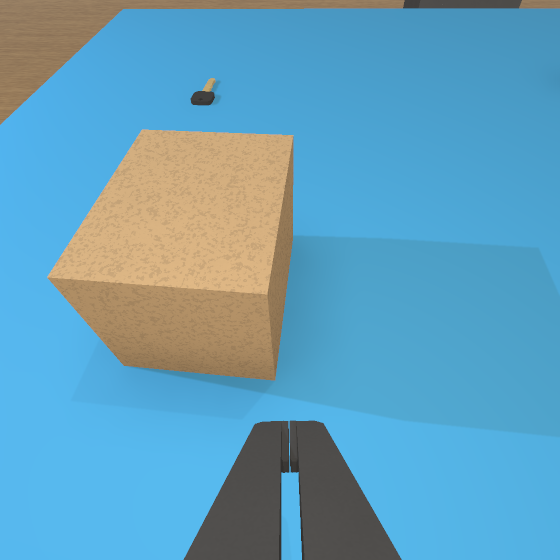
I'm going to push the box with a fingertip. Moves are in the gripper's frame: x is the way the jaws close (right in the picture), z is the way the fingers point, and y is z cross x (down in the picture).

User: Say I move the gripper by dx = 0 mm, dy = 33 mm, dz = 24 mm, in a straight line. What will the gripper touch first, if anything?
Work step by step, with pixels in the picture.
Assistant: Path of the gripper's tip: (289, 426) to (289, 458)
Height above the table: 58 mm to 17 mm
Nothing is in the way.
Answer: Nothing

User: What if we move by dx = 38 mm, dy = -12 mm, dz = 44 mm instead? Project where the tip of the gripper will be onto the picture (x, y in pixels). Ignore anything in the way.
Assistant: (384, 322)

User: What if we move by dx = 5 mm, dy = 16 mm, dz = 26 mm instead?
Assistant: (302, 414)

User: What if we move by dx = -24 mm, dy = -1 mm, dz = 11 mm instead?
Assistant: (210, 400)

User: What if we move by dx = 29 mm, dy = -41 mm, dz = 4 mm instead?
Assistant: (396, 282)

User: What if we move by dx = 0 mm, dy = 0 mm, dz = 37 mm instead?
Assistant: (287, 361)

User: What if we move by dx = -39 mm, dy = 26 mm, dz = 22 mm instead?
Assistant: (181, 448)

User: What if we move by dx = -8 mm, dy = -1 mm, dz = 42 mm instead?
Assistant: (266, 352)
